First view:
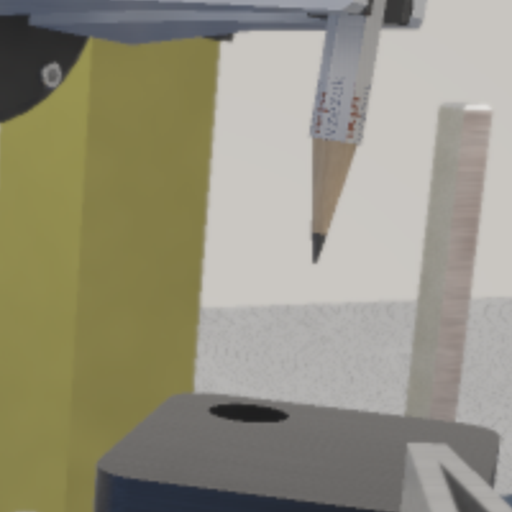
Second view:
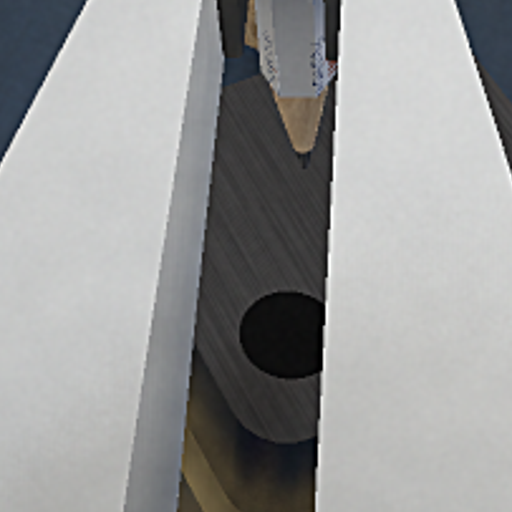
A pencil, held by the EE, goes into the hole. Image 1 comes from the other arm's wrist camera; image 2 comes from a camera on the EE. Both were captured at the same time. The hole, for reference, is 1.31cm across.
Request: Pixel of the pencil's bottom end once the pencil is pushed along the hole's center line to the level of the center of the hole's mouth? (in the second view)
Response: (289, 267)
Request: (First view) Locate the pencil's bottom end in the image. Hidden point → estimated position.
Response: (314, 263)
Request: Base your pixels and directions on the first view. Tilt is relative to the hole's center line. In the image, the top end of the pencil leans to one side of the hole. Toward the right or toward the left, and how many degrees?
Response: Toward the right, 4°
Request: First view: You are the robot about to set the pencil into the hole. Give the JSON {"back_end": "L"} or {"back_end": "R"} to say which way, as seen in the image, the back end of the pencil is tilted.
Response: {"back_end": "R"}
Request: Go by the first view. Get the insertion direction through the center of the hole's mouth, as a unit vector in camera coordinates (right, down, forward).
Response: [-0.07, 0.96, 0.28]
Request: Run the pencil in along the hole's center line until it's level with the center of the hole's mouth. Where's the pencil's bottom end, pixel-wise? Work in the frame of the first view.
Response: (299, 426)
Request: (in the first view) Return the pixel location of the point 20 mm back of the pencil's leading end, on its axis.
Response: (336, 132)
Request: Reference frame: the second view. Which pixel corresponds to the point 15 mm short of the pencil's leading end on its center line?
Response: (300, 91)
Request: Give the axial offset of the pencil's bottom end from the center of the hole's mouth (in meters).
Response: 0.0257
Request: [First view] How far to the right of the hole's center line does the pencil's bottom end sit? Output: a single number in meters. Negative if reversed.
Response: 0.0082
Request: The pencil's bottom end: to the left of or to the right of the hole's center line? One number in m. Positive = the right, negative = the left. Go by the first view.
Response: 0.0082
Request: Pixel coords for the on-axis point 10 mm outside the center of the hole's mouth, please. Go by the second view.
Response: (295, 300)
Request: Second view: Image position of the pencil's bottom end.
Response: (304, 165)
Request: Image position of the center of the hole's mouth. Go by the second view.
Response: (289, 334)
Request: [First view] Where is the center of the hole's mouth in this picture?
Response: (248, 413)
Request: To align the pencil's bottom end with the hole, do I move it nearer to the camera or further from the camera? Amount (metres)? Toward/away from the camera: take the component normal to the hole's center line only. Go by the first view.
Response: 0.0061 m further
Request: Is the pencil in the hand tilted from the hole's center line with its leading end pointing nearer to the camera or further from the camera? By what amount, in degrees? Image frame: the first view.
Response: 5° nearer
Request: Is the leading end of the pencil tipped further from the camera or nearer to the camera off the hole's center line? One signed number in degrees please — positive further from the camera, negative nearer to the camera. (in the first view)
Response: -5
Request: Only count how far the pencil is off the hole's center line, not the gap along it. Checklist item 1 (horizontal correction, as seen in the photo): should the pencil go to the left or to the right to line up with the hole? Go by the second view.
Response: Right
